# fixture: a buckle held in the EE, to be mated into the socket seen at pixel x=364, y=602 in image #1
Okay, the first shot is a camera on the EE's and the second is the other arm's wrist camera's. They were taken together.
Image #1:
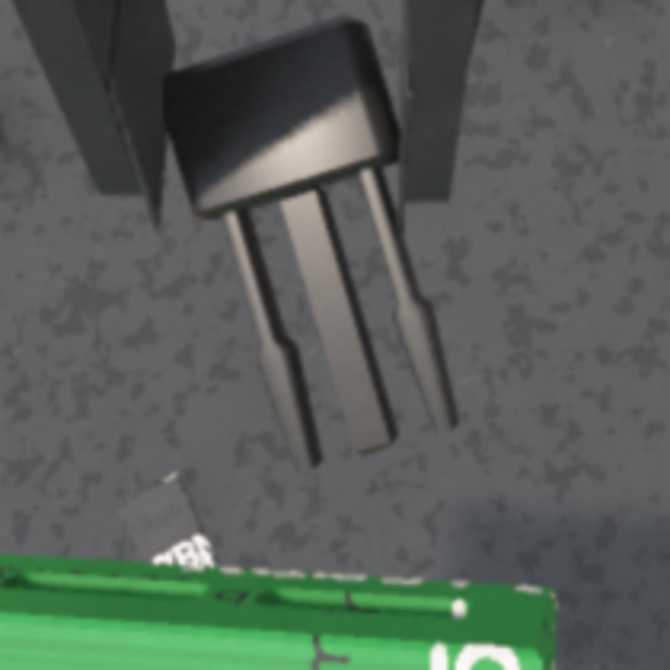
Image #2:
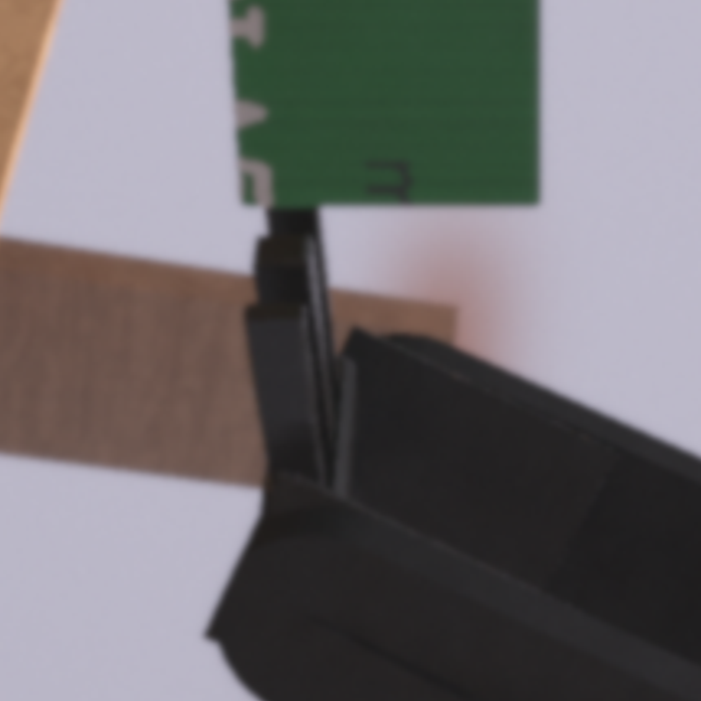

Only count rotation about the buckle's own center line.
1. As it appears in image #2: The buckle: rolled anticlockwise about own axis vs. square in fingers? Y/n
Yes
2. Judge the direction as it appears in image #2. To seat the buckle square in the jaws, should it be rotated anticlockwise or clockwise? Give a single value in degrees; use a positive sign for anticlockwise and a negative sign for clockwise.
-11.3
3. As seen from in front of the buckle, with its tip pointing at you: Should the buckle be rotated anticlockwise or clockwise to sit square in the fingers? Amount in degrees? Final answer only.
Clockwise, 11.3 degrees
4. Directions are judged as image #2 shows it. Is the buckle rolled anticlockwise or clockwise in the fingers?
Anticlockwise
